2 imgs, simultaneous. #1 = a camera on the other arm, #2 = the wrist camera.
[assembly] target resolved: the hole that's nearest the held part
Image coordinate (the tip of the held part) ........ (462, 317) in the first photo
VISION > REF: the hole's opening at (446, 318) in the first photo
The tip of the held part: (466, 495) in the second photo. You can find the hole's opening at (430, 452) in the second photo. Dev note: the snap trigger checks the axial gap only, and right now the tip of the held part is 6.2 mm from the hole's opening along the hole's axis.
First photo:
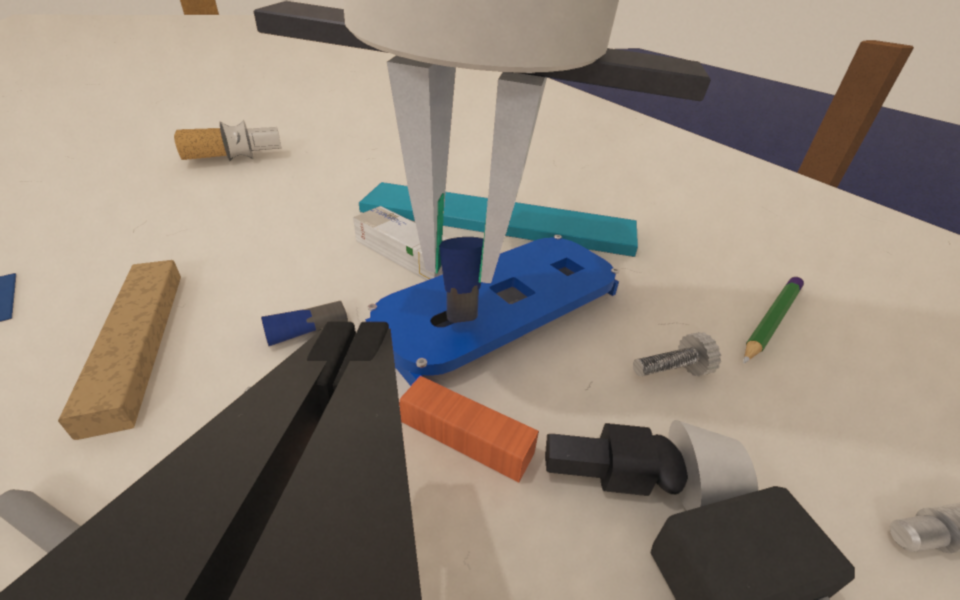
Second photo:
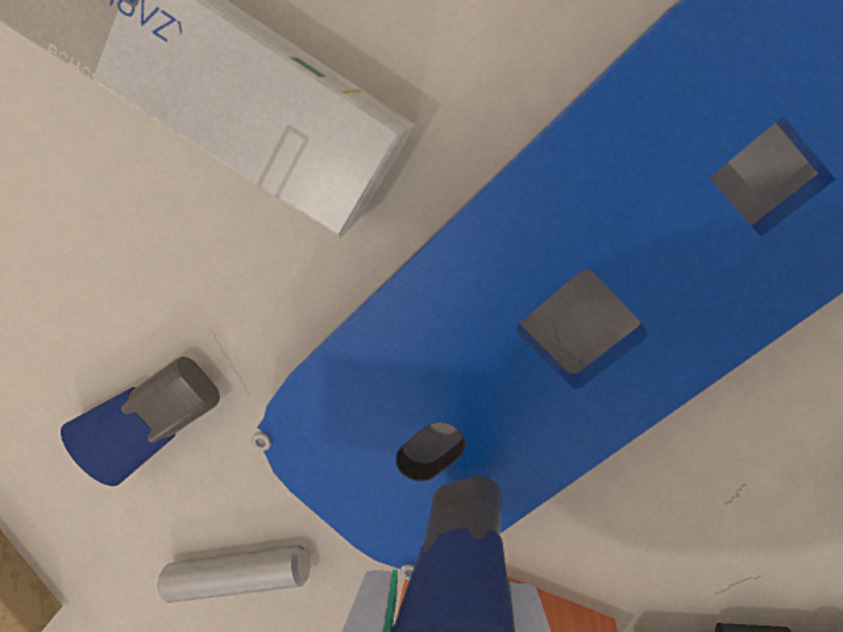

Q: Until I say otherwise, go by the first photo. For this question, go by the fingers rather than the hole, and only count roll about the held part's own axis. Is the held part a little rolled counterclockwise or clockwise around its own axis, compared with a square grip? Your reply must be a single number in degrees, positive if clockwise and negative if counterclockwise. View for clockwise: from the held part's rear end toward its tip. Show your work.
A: Across its tip, its midline runs from (447, 318) to (476, 315)
Square in the fingers, that would run from (448, 314) to (476, 319)
So it's rolled about 24° counterclockwise
Answer: -24
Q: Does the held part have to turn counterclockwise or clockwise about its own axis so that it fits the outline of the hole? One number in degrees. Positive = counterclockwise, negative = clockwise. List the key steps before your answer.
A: Across its tip, its midline runs from (447, 318) to (476, 315)
Matched to the hole, that would run from (450, 322) to (474, 311)
So it's rolled about 24° clockwise
Answer: 24
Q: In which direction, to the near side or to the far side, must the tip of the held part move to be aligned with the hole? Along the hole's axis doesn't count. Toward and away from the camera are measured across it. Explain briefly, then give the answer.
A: The first photo: tip at (462, 317), hole at (446, 318)
The second photo: tip at (466, 495), hole at (430, 452)
Let g be the gap along the axis, d the offset away from the first photo's camera, and s the offset to the right in the first photo
s ≈ 7.0 mm
In the first photo it looks 0.5 mm out along the axis: 0.77 g + 0.64 d - 0.01 s = 0.5
In the second photo it looks 6.6 mm out along the axis: 0.55 g - 0.78 d - 0.28 s = 6.6
Solving: g = 6.2 mm, d = -6.6 mm
Answer: Far side
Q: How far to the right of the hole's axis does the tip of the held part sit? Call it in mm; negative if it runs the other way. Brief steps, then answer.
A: Tip at (462, 317), hole at (446, 318)
Gap along the axis ≈ 6.2 mm
Pushed straight in, it lands at (462, 327)
Its miss has a component of 15.3 px right
Scale that way ≈ 2.2 px/mm
Offset = 15.3 / 2.2 = 7.0 mm
Answer: 7.0
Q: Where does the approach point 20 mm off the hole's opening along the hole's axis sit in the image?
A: (446, 282)
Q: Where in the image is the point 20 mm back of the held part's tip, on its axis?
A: (462, 279)
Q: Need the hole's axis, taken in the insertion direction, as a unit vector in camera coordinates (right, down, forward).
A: [-0.04, 0.80, 0.60]
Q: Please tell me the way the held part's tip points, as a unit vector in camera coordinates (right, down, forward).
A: [-0.04, 0.81, 0.59]
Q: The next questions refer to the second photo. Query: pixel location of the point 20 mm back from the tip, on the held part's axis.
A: (458, 566)
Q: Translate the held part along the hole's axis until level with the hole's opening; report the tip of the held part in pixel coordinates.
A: (468, 477)
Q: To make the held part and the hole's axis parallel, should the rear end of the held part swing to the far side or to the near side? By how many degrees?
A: Far side, 1 deg
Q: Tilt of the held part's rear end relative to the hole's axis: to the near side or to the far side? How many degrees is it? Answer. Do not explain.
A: Near side, 1 deg
